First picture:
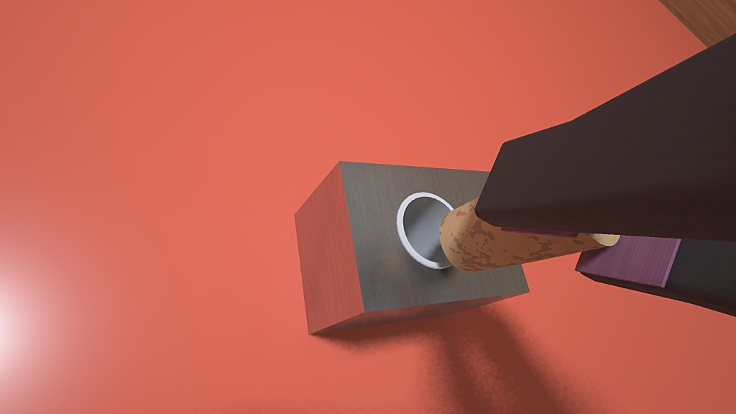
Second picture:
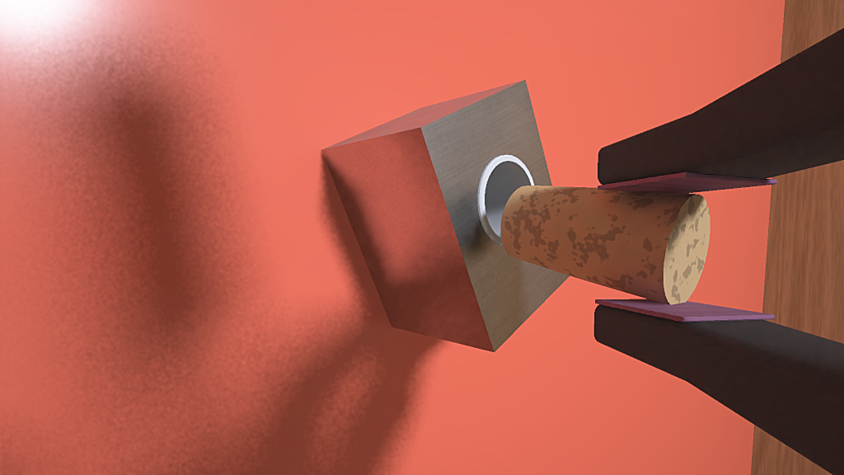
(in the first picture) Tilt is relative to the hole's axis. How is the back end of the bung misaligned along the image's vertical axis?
Tilted down
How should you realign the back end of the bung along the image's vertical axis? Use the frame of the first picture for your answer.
Tilt it up
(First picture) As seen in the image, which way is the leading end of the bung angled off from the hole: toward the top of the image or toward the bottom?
top
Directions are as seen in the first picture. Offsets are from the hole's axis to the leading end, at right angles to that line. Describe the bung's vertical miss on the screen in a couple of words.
Too far down
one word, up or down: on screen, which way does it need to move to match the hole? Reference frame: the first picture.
up
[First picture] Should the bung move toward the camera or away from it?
toward
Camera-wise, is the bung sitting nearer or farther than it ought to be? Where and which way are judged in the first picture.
farther
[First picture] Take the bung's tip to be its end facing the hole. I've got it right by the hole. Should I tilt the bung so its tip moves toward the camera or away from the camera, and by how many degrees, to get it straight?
Tip away from the camera, 6°
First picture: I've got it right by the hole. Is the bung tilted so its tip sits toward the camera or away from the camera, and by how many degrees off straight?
Tip toward the camera, 6°
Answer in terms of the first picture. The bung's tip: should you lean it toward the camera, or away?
away
